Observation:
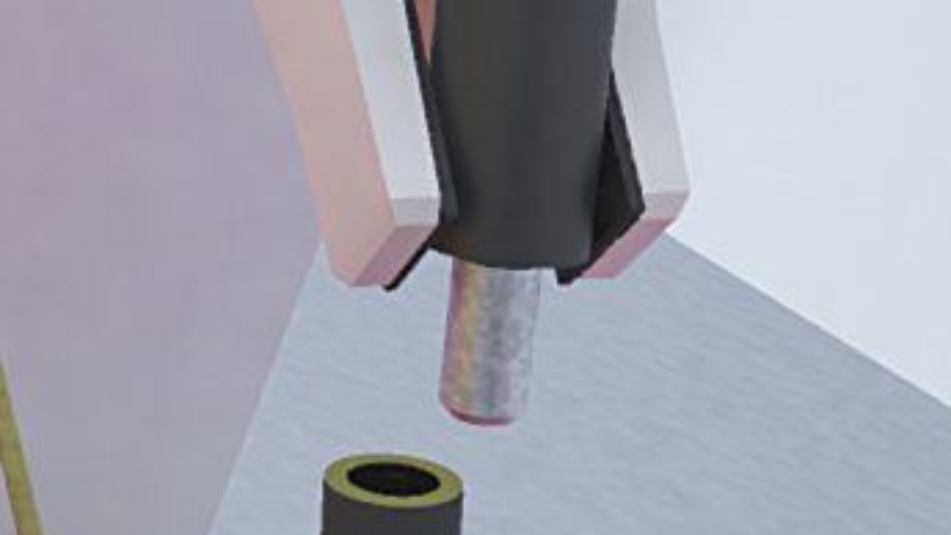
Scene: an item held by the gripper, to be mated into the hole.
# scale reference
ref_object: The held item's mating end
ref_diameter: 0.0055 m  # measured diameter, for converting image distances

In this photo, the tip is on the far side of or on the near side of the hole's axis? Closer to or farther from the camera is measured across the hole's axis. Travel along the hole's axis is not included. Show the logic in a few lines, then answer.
Tip at (480, 416), hole at (393, 479)
Gap along the axis ≈ 3.7 mm
Pushed straight in, it lands at (477, 472)
Its miss has a component of 14.9 px to the far side
Scale that way ≈ 5.84 px/mm
Offset = 14.9 / 5.84 = 2.6 mm
=> far side
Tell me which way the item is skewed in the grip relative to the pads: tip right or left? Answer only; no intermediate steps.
left
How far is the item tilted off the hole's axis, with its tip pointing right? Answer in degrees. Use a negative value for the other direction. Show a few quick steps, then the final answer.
Tip at (480, 416)
20 mm back along its center line: (514, 102)
If it were straight, that would be at (499, 102)
The difference has a component of 15.9 px right
At about 16.56 px/mm, that's 15.9 / 16.56 = 1.0 mm
Its rear end leans asin(1.0 / 20) = 3° that way, so its tip points left
=> -3
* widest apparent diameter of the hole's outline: 95 px
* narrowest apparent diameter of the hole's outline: 35 px
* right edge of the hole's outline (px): (440, 484)
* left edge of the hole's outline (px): (346, 475)
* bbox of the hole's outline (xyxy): [345, 462, 440, 498]
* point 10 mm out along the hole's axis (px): (401, 323)
